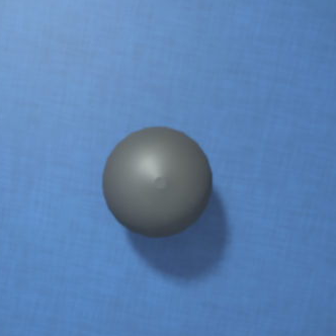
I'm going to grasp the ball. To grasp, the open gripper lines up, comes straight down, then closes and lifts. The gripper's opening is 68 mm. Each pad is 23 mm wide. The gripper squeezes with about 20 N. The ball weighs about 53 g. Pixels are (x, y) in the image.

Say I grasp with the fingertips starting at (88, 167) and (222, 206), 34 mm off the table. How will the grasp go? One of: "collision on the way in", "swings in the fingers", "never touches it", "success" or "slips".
success
